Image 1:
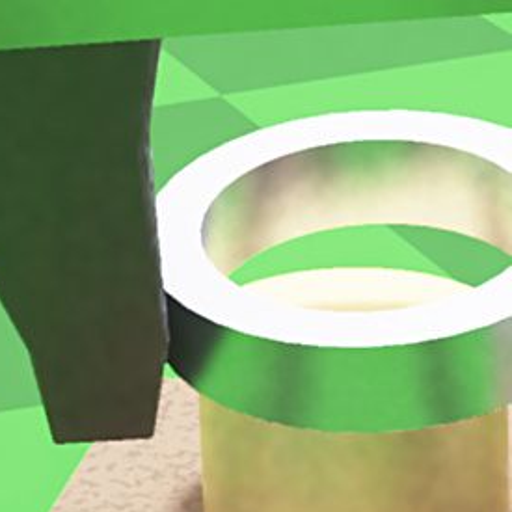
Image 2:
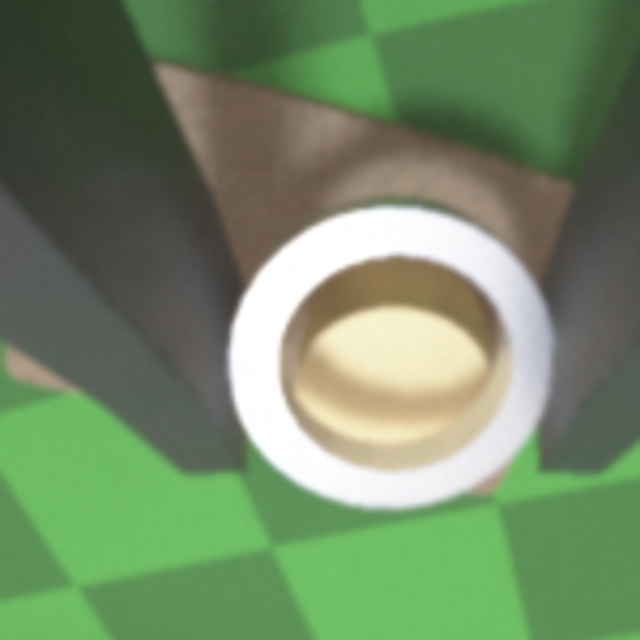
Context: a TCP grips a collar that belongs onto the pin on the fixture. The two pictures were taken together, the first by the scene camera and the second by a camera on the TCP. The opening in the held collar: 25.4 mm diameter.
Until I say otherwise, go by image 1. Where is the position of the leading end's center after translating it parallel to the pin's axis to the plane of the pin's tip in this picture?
[375, 377]
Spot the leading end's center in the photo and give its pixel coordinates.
[373, 308]
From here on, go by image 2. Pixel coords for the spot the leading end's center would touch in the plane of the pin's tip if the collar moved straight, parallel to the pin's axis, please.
[390, 316]
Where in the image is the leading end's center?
[390, 341]
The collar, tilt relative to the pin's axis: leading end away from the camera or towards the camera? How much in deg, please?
away, 11°
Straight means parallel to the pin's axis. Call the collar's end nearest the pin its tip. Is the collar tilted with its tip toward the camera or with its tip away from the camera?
It's tilted 11° with its tip away from the camera.
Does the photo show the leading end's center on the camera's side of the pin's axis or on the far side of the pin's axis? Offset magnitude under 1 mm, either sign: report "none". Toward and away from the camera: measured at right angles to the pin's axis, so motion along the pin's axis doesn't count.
camera's side
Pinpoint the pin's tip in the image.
[393, 395]
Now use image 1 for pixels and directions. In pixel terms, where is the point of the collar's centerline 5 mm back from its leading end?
[369, 253]
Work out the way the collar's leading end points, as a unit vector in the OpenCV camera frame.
[0.15, 0.87, 0.47]
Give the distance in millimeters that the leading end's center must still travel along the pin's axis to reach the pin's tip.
5.8 mm
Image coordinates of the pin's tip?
[349, 324]
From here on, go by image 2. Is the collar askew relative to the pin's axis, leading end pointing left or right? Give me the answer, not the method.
left
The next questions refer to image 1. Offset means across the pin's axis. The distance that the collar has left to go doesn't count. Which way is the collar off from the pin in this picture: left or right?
right
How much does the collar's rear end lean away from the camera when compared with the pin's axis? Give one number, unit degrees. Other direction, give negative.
-11
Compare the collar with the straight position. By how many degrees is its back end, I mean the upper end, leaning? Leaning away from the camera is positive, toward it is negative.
-11°
